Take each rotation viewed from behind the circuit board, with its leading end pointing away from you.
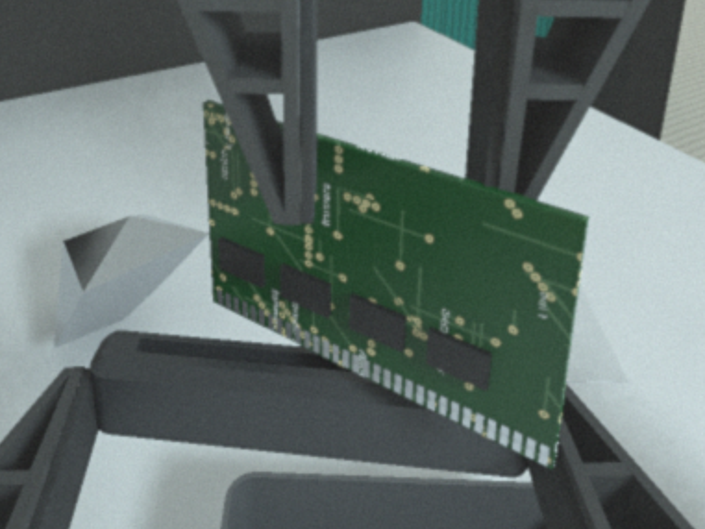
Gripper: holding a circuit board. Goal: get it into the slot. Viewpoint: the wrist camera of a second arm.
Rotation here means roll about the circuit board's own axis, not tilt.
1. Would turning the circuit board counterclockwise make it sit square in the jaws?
yes
